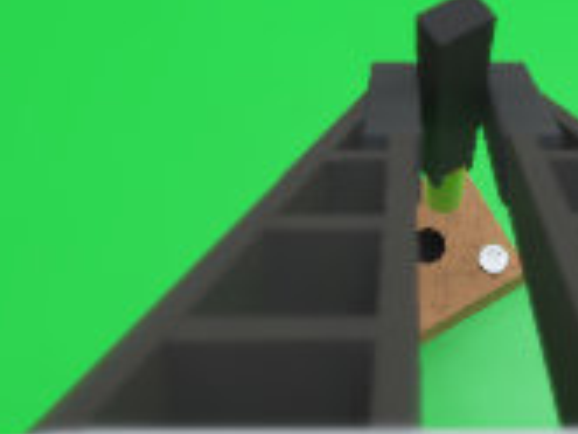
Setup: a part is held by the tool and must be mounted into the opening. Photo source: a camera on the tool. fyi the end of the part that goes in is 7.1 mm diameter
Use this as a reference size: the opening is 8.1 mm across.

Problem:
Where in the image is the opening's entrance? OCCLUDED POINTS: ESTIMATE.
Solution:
[427, 245]
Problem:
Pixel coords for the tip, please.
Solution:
[443, 197]
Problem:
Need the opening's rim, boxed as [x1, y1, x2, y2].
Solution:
[409, 228, 445, 263]
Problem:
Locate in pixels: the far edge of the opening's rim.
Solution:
[426, 227]
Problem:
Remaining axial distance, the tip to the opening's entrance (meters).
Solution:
Can't tell exactly from this far: probably 0.0240 to 0.0450 m. A closer look would settle it.
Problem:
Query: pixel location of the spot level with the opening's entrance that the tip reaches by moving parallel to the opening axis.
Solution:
[445, 247]
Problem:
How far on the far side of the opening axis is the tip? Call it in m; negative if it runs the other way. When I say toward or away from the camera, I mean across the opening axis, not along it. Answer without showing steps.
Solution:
-0.0008
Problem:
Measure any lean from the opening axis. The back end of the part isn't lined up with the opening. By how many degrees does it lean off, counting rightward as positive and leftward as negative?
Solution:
+3°
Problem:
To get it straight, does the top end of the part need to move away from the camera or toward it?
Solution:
Toward
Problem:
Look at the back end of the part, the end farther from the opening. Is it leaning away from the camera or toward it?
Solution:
Away
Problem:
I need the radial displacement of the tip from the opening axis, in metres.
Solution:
0.0041 m
